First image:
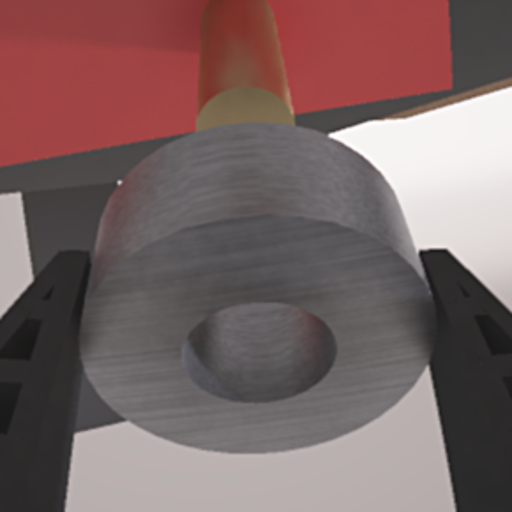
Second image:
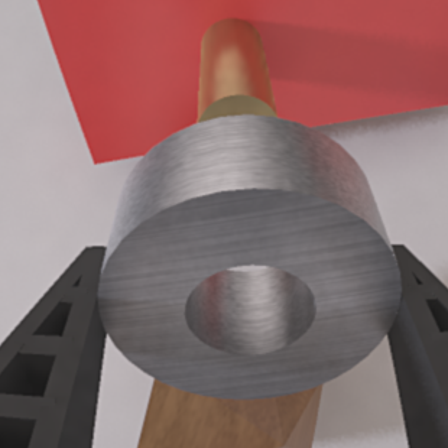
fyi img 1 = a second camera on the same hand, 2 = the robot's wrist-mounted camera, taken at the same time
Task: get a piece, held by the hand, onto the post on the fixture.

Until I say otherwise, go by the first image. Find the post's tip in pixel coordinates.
[245, 131]
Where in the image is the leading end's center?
[252, 255]
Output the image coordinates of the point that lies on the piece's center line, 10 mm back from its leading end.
[256, 308]
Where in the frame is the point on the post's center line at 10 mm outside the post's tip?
[247, 163]
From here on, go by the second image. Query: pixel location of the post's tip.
[238, 132]
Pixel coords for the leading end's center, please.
[246, 230]
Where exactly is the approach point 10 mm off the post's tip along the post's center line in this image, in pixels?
[240, 158]
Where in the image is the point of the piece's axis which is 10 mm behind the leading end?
[248, 273]
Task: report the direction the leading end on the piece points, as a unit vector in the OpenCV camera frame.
[0.02, -0.57, 0.82]
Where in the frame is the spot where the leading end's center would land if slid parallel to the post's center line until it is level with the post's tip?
[239, 131]
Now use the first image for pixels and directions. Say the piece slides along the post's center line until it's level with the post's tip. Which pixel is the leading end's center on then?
[244, 132]
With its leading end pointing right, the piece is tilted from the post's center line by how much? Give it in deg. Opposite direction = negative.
0
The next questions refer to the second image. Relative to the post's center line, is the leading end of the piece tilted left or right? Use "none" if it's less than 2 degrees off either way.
none
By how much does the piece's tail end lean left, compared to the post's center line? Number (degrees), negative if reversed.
0
